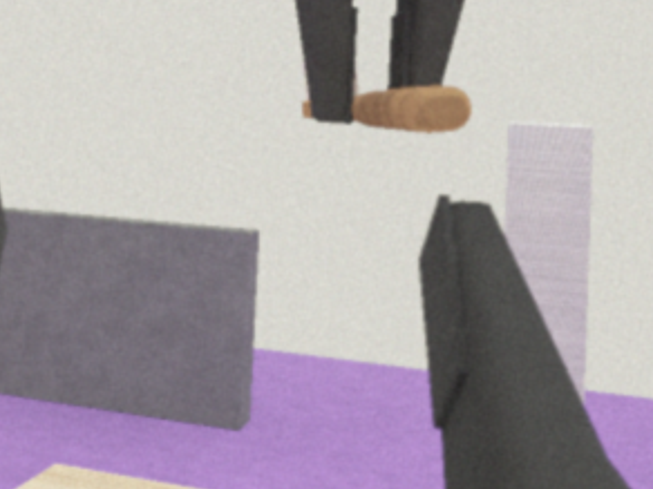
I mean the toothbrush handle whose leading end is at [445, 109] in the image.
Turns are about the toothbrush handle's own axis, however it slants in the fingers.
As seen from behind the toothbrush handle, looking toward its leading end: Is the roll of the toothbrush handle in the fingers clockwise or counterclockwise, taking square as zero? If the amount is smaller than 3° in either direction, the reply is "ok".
clockwise
